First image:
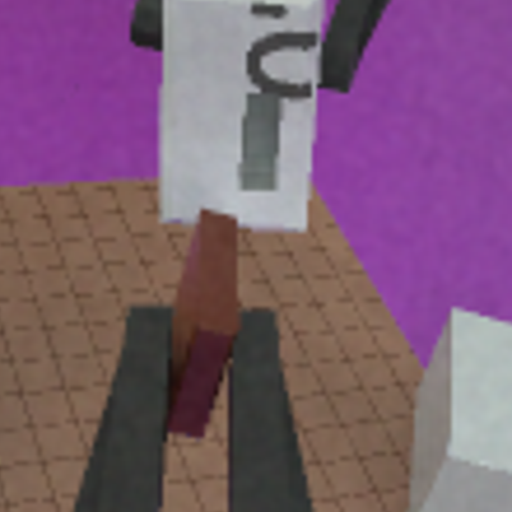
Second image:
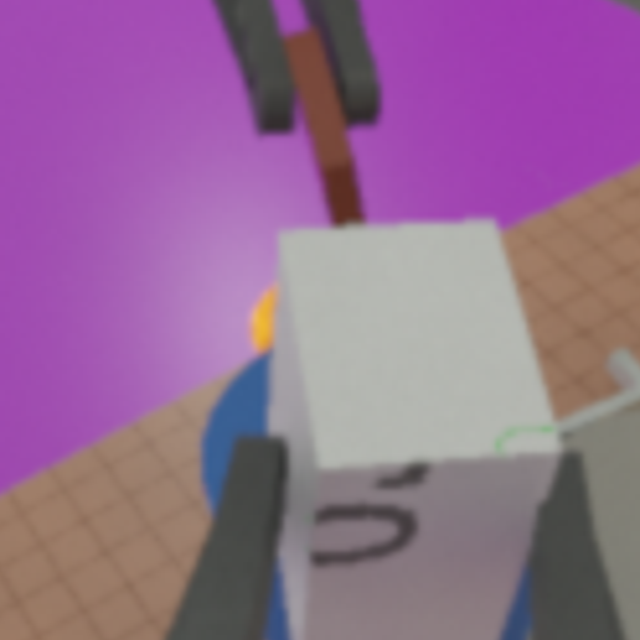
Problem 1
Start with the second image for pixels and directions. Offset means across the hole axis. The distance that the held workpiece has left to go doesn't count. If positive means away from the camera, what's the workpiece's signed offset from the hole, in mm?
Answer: +4.0 mm
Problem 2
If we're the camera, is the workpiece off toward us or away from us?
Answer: away from us
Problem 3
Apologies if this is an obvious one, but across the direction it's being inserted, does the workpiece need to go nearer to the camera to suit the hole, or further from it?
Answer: nearer
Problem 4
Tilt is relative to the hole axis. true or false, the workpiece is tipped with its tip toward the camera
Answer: false
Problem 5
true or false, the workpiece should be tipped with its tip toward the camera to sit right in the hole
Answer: true
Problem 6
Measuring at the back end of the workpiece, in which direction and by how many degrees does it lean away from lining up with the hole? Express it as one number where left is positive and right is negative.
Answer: +3°
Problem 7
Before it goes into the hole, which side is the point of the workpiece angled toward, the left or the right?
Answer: It's angled toward the right.
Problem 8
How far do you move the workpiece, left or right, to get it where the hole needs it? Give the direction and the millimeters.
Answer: 5.0 mm left
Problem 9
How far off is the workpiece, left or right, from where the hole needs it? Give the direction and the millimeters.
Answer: 5.0 mm right
